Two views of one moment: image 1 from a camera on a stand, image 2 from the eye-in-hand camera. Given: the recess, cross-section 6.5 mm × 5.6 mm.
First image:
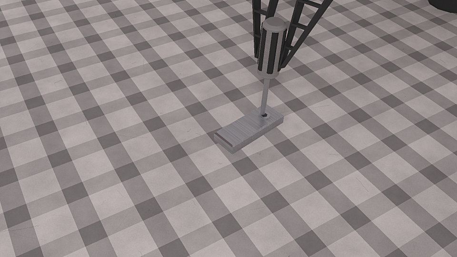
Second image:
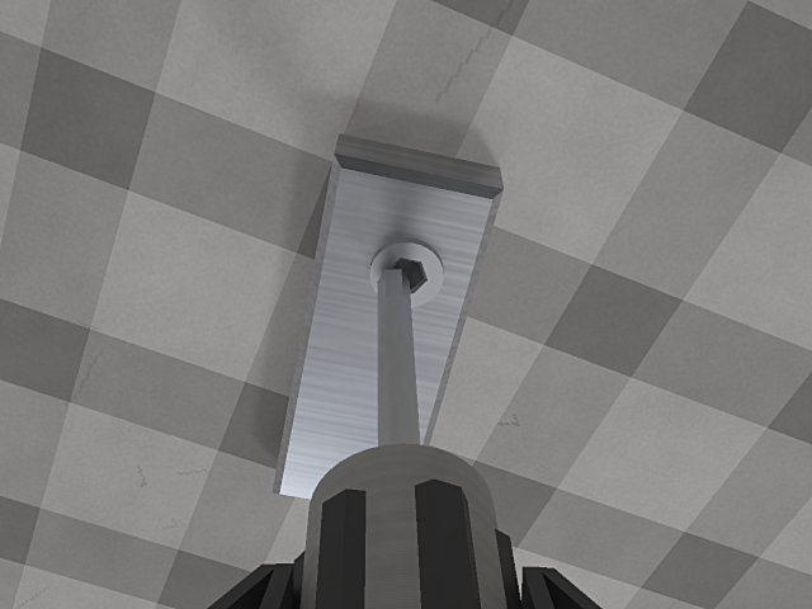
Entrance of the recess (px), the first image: [264, 114]
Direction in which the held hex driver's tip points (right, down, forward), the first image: [-0.05, 0.71, 0.70]
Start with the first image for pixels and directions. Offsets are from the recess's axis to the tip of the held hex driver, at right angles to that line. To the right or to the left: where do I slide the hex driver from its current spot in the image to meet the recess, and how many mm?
To the right, 2.2 mm
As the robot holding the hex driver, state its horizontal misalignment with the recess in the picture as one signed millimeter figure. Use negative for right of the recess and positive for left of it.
+2.2 mm
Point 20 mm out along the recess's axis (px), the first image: [265, 101]
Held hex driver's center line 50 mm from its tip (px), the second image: [400, 468]
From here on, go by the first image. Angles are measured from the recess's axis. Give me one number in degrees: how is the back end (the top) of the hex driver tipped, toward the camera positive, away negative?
+2°
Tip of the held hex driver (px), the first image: [262, 113]
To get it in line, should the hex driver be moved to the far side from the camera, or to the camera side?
To the camera side, 0.8 mm.
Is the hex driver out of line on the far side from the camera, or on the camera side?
On the far side from the camera, 0.8 mm.
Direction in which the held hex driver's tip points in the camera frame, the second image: [-0.03, -0.52, 0.86]
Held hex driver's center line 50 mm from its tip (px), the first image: [267, 78]
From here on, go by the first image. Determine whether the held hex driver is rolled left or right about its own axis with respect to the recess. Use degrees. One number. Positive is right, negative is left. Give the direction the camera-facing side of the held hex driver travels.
+12
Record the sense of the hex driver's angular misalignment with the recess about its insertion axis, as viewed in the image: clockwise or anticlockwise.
anticlockwise
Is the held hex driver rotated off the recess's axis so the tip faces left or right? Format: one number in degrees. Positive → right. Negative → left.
-2
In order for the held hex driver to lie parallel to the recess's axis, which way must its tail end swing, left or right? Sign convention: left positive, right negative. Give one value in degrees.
+2
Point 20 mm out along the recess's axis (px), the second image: [404, 335]
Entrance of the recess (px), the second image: [406, 275]
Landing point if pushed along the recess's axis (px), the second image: [393, 277]
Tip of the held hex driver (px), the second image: [393, 280]
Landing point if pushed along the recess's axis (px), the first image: [262, 114]
